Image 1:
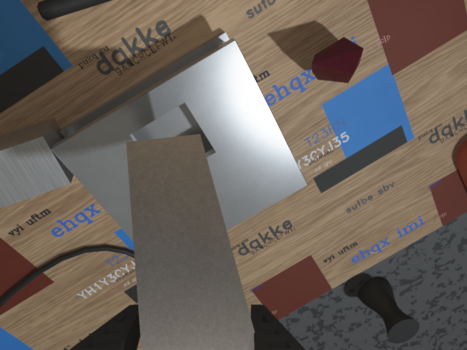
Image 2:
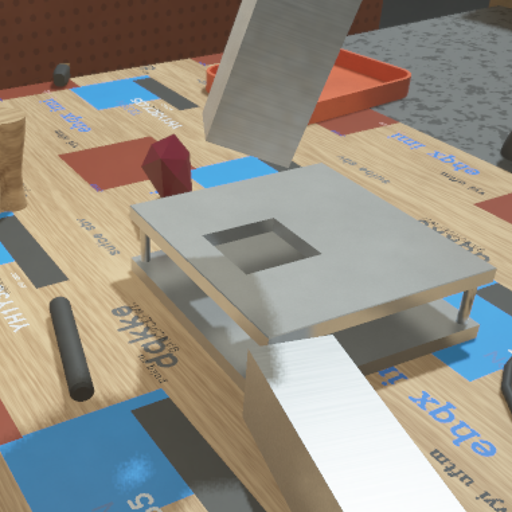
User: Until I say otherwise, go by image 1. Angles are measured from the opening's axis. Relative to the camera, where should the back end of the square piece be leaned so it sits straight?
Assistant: Toward the camera

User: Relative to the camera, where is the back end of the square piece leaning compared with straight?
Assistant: Away from the camera

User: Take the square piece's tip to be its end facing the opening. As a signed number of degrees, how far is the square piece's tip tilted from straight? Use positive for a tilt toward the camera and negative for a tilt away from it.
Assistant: +18.3°

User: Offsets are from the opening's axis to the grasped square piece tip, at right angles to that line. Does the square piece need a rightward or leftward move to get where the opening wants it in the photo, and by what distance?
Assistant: Rightward, 6 mm

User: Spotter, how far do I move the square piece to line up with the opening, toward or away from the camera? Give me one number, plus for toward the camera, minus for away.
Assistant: -11 mm

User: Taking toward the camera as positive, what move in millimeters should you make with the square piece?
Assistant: -11 mm

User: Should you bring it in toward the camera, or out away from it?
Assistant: Out away from it

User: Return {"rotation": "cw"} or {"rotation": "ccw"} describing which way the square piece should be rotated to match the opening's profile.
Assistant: {"rotation": "ccw"}
